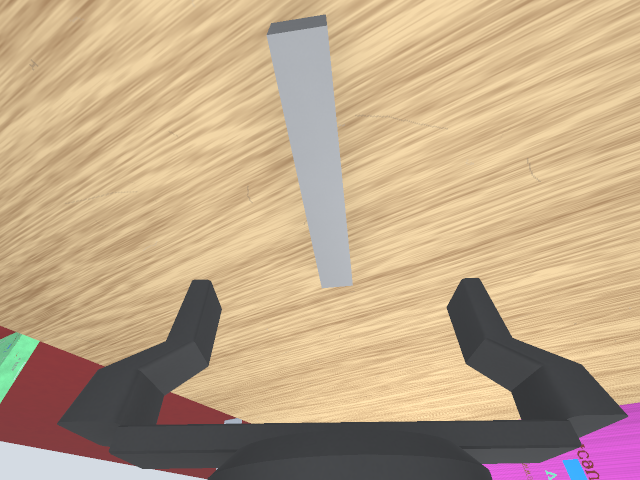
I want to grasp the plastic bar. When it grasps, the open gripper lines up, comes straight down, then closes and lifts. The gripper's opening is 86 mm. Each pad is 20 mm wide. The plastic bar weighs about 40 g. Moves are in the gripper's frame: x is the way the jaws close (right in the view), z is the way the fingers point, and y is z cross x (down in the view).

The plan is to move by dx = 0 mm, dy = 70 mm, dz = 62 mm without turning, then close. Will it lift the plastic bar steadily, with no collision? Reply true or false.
true

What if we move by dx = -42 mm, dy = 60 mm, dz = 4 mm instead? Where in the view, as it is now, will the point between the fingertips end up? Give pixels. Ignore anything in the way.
(246, 357)

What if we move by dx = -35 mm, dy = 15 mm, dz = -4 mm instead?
(244, 325)

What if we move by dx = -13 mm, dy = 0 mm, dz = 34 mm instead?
(301, 230)

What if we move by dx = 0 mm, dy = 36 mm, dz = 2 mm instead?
(332, 337)

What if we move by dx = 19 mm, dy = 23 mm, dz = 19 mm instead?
(373, 288)

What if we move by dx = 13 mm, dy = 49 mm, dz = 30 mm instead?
(353, 300)

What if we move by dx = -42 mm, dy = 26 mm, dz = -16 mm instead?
(225, 368)
